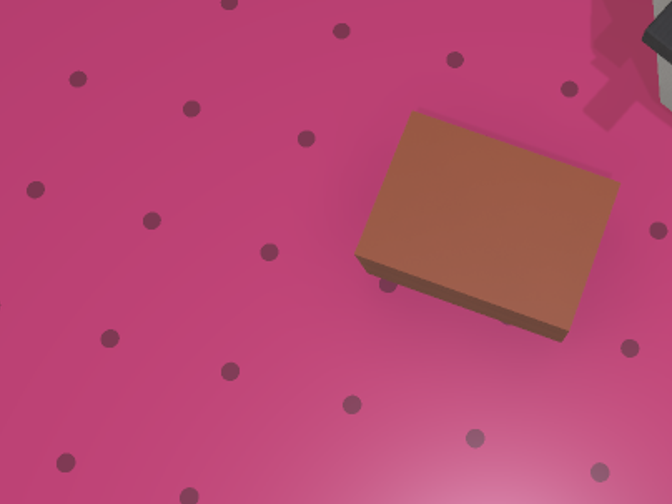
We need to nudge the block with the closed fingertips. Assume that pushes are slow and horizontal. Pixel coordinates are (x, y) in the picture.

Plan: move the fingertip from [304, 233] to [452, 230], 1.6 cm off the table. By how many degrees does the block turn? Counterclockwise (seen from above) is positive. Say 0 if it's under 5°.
0
